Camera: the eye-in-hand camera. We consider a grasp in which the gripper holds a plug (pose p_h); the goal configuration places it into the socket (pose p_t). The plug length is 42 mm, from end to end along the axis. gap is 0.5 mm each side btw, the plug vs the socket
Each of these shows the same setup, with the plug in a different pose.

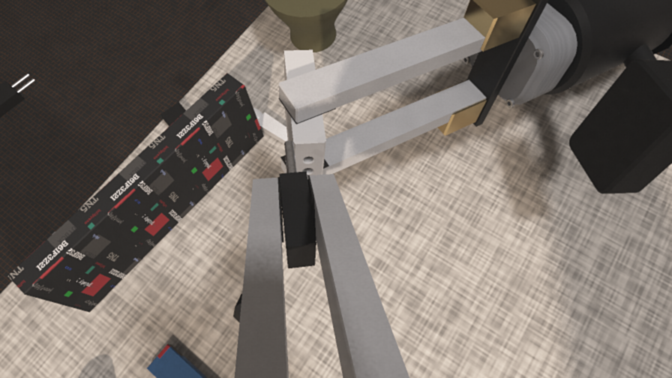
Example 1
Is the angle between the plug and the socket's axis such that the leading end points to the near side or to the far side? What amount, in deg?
0.0°

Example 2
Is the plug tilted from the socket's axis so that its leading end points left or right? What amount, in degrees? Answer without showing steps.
1.0° left

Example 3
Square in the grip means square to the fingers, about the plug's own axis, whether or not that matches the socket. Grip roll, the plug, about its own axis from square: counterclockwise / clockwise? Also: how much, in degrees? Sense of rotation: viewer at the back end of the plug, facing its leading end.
0.0°

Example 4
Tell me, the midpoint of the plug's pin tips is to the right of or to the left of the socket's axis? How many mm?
6.7 mm left

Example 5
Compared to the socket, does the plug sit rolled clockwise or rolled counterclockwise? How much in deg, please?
1.2° counterclockwise

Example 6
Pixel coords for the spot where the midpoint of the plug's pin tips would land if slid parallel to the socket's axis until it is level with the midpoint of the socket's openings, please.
(287, 133)

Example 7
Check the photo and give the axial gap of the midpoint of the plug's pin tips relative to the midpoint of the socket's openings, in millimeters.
7.8

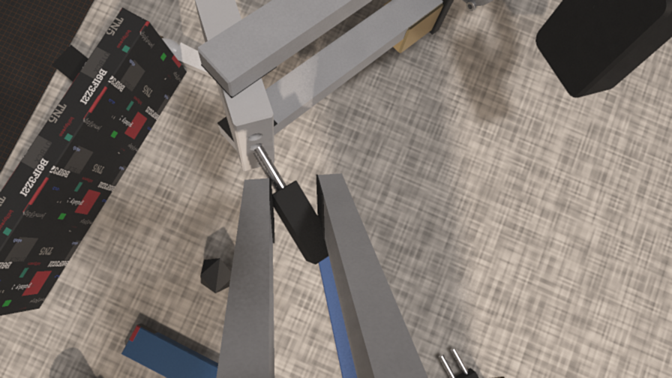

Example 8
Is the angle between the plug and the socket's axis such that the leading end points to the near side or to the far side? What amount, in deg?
16.5° to the near side

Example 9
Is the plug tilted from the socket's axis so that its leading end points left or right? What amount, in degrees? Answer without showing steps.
13.3° left

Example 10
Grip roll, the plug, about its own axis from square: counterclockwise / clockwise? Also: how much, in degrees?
7.7° clockwise

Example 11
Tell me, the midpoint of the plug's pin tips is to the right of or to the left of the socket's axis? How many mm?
0.3 mm left

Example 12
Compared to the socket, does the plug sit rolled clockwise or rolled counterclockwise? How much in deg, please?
0.0°

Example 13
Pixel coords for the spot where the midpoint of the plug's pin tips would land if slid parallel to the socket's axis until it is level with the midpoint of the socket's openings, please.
(255, 142)

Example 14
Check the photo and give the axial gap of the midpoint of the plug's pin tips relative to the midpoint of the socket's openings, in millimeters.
2.8
